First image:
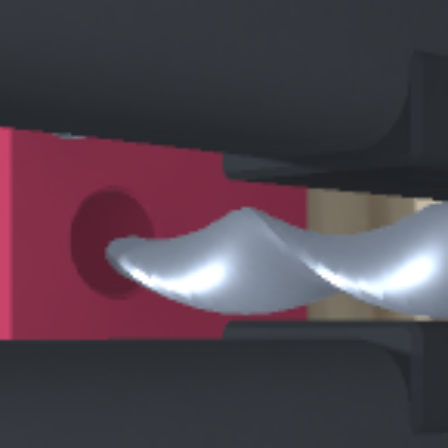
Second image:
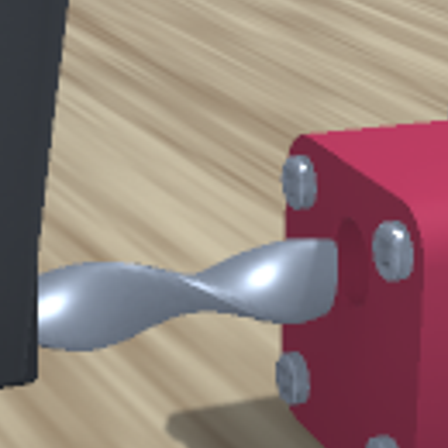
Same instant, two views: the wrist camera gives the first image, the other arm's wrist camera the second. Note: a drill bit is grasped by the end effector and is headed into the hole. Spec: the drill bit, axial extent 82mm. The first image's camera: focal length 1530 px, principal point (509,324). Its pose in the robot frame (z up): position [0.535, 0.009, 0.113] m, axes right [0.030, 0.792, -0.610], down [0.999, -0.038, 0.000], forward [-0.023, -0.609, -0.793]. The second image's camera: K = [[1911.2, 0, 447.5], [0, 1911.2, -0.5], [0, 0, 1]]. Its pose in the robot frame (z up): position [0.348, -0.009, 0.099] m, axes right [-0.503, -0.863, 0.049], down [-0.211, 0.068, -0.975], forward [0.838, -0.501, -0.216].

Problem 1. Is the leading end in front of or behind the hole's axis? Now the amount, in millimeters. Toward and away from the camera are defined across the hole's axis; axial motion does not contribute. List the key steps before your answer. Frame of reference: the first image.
The first image: leading end at (146,261), hole at (117,242)
The second image: leading end at (329,277), hole at (349,262)
Let g be the gap along the axis, d the offset away from the first image's camera, and s the offset downward in the first image
s ≈ 1.8 mm
In the first image it looks 2.5 mm out along the axis: 0.62 g + 0.79 d - 0.01 s = 2.5
In the second image it looks 2.4 mm out along the axis: 0.91 g + 0.13 d + 0.39 s = 2.4
Solving: g = 1.6 mm, d = 1.9 mm
Final answer: behind, 1.9 mm
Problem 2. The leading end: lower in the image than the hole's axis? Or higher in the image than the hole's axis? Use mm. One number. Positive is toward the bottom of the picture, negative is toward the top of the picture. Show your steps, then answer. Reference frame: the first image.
Leading end at (146,261), hole at (117,242)
Gap along the axis ≈ 1.6 mm
Pushed straight in, it lands at (135,262)
Its miss has a component of 20.3 px toward the bottom of the picture
Scale that way ≈ 11.01 px/mm
Offset = 20.3 / 11.01 = 1.8 mm
Final answer: 1.8
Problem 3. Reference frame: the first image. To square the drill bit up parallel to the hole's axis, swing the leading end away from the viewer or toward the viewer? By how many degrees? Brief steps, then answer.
Leading end at (146,261)
30 mm back along its center line: (390,259)
If it were straight, that would be at (392,252)
The difference has a component of 2.8 px toward the viewer
At about 8.5 px/mm, that's 2.8 / 8.5 = 0.3 mm
Its rear end leans asin(0.3 / 30) = 1° that way, so its leading end points away from the viewer
Final answer: toward, 1°
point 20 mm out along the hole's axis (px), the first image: (271,234)
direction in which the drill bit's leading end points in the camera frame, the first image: [-0.79, -0.02, 0.62]
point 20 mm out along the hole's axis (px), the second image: (177,286)
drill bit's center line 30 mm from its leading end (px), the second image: (63,309)
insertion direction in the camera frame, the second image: [0.88, -0.06, 0.47]
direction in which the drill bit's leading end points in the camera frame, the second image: [0.89, -0.05, 0.45]
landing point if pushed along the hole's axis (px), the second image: (342,275)
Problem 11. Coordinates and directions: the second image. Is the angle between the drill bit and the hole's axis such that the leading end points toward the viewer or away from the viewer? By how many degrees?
toward, 1°
